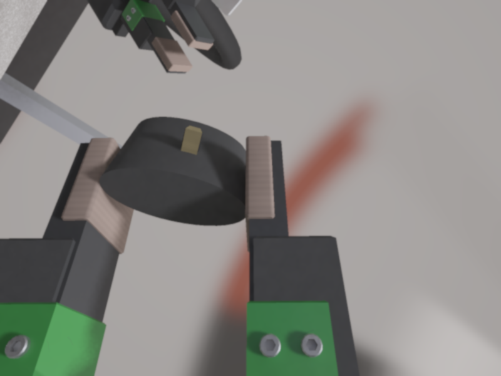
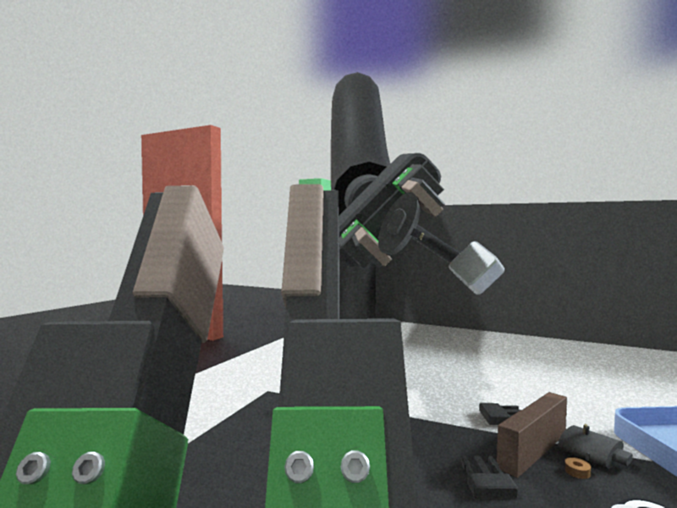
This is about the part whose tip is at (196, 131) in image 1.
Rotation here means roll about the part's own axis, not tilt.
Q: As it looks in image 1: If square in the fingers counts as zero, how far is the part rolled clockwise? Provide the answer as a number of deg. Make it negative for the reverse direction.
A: 19
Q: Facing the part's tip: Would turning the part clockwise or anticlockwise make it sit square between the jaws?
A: clockwise
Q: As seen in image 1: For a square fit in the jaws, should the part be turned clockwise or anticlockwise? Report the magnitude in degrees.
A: anticlockwise, 19 deg
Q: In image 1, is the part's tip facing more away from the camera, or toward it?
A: away
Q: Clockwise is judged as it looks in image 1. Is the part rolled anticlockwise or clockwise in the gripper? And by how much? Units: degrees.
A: clockwise, 19 deg
